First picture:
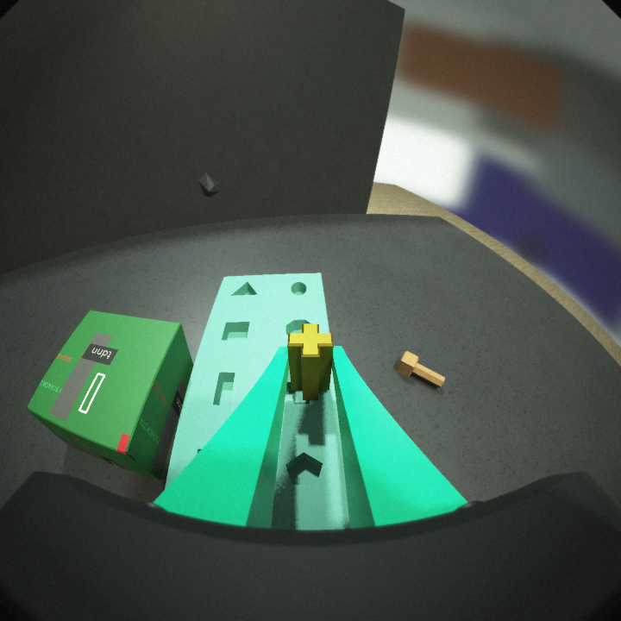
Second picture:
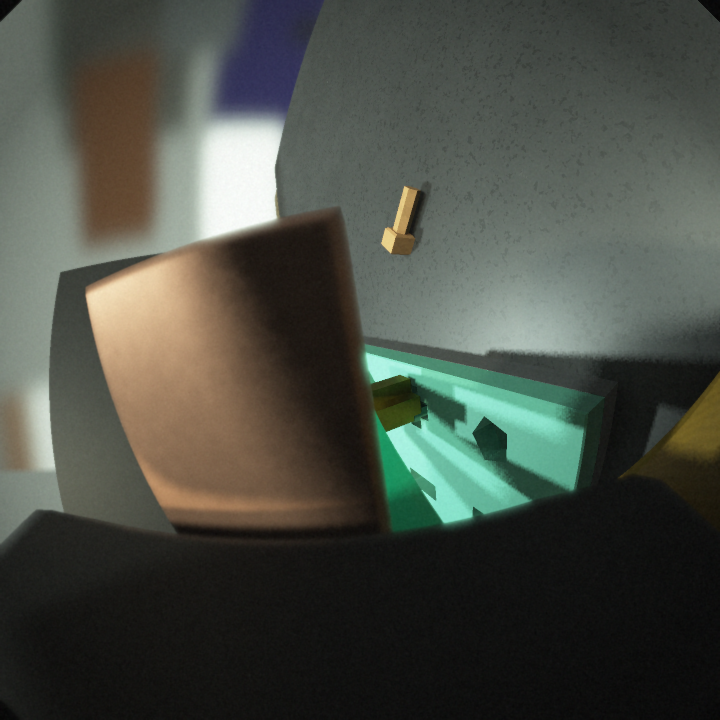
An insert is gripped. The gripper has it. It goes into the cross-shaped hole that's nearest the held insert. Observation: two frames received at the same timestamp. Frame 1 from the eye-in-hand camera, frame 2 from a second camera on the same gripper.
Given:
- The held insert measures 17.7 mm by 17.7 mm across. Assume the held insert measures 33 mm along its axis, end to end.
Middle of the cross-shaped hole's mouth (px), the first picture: (301, 387)
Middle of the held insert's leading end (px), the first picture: (310, 385)
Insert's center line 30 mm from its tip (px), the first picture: (310, 343)
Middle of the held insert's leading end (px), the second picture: (409, 397)
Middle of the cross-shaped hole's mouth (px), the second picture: (414, 406)
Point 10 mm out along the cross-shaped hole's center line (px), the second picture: (392, 414)
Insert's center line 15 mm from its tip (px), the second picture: (375, 409)
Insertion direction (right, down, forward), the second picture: [0.90, -0.25, 0.37]
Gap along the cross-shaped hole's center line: 2 mm
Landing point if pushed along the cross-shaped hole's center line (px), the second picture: (412, 395)
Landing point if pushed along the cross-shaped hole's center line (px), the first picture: (310, 387)
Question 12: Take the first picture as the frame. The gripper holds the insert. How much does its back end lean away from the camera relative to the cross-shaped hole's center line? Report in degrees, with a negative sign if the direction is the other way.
0
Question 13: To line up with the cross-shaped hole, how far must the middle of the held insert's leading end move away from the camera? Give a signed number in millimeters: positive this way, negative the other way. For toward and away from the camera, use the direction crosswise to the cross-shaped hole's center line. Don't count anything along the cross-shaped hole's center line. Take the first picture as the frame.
0
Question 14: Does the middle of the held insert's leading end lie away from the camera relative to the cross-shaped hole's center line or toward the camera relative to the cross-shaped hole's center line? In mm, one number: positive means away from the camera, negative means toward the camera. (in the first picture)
0
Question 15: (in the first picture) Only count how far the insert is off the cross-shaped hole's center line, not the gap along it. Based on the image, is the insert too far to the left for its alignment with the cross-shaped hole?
No
